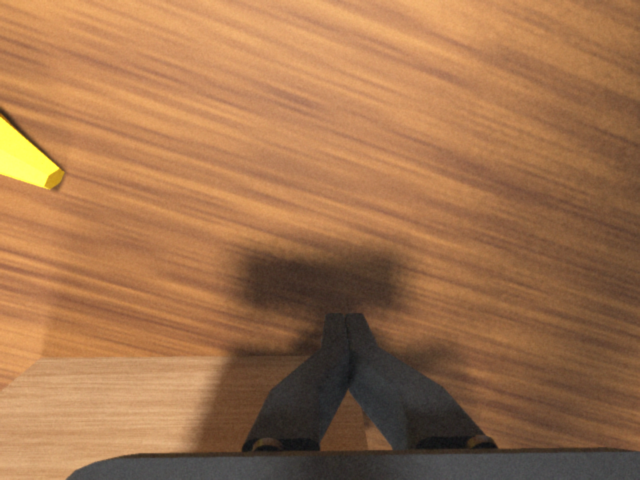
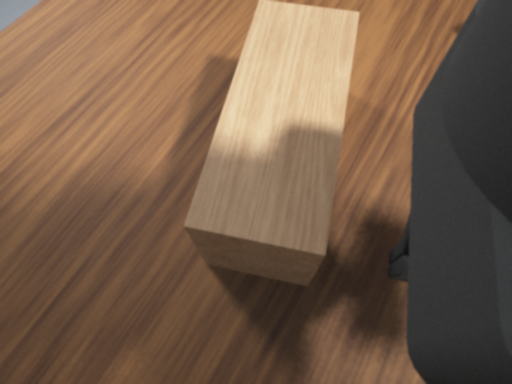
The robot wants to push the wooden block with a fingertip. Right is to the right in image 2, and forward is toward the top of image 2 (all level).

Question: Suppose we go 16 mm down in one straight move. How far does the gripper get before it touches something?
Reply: All the way
